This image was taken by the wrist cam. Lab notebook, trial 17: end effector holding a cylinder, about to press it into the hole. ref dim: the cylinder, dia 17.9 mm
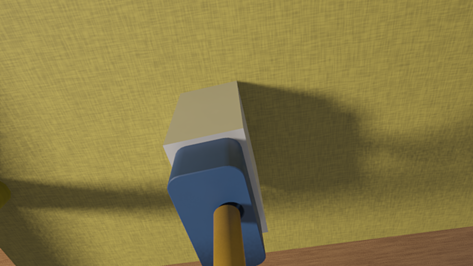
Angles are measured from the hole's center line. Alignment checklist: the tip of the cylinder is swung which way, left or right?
left

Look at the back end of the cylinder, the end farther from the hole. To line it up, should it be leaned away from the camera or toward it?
Away

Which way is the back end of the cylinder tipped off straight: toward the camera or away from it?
The back end is tipped toward the camera.

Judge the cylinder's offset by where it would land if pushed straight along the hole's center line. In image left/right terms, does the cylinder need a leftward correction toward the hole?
No
